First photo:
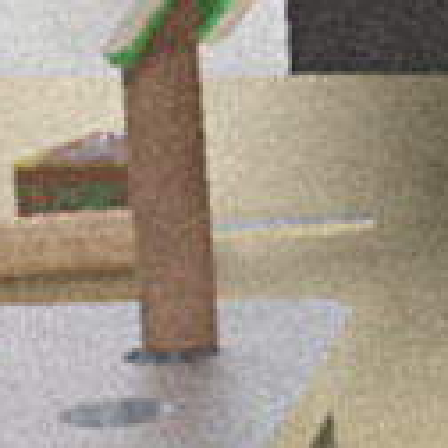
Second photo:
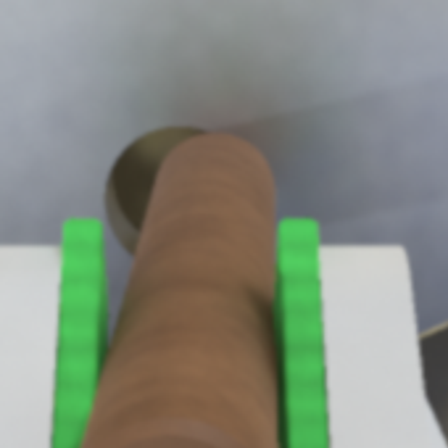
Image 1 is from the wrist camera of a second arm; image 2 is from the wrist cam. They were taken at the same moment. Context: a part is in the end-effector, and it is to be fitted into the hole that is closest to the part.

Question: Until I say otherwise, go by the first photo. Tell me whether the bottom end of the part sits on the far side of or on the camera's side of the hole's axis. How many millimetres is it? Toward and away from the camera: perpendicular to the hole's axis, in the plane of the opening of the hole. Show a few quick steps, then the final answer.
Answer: The first photo: tip at (180, 346), hole at (172, 353)
The second photo: tip at (215, 189), hole at (179, 200)
Let g be the gap along the axis, d the offset away from the first photo's camera, and s the offset to the right in the first photo
s ≈ 1.0 mm
In the first photo it looks 0.7 mm out along the axis: 0.98 g + 0.21 d = 0.7
In the second photo it looks -1.3 mm out along the axis: 0.25 g - 0.75 d + 0.61 s = -1.3
Solving: g = 0.2 mm, d = 2.6 mm
Answer: 2.6 mm to the far side

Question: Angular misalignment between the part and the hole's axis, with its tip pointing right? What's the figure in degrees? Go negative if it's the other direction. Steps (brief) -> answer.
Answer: Tip at (180, 346)
30 mm back along its center line: (161, 76)
If it were straight, that would be at (161, 76)
The difference has a component of 0.0 px left
At about 9.21 px/mm, that's 0.0 / 9.21 = 0.0 mm
Its tail end leans asin(0.0 / 30) = 0° that way
Answer: 0

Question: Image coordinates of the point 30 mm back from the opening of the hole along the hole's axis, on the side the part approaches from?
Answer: (152, 80)

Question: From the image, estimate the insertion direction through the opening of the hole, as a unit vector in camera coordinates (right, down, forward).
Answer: [0.07, 0.98, 0.16]

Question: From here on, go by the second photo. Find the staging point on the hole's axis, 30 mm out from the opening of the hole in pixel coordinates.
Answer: (151, 331)

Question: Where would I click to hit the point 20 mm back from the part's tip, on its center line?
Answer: (204, 267)

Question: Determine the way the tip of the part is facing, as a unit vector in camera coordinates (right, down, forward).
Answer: [0.04, -0.14, 0.99]

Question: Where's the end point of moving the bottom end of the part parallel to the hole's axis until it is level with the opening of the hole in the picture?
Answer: (215, 189)

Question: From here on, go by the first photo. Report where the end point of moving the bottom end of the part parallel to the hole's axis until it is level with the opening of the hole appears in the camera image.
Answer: (181, 347)

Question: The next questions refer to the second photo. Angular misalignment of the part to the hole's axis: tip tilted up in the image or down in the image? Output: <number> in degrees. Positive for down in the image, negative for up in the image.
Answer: 0
